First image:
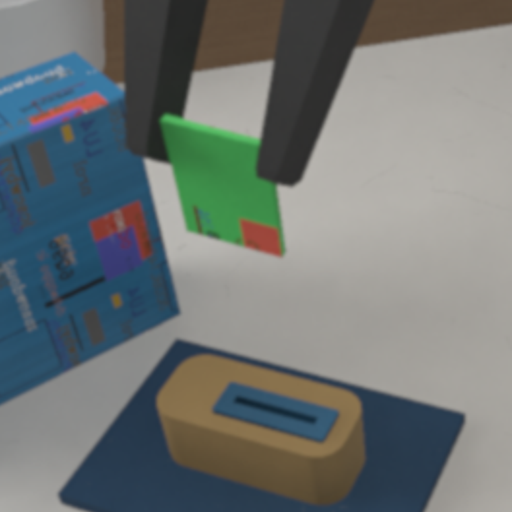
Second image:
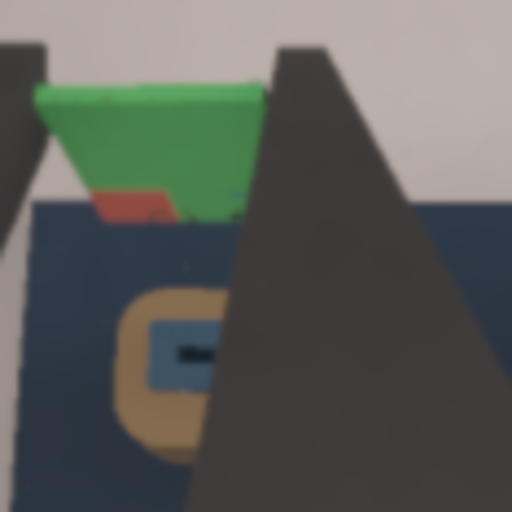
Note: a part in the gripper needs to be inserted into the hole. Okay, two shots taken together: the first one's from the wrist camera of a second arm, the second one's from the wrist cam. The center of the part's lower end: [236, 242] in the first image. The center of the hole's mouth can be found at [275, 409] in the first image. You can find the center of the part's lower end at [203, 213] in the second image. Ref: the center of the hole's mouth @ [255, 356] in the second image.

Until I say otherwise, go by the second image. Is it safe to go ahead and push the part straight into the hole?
No. Swing the part's top 4° right and 6° down in the image, pivoting on its bottom. Move the part 5 mm down in the image. Then guide it straight in.
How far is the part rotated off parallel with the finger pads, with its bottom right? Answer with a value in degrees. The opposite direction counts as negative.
5
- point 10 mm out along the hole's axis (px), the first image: [270, 384]
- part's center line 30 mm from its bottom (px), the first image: [216, 138]
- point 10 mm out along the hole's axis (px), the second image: [248, 343]
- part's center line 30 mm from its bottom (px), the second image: [150, 101]
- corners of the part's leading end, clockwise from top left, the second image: [106, 205], [303, 203], [303, 220], [105, 221]
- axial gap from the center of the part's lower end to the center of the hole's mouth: 62 mm
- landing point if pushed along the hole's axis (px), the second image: [253, 324]
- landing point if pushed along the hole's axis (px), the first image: [268, 423]
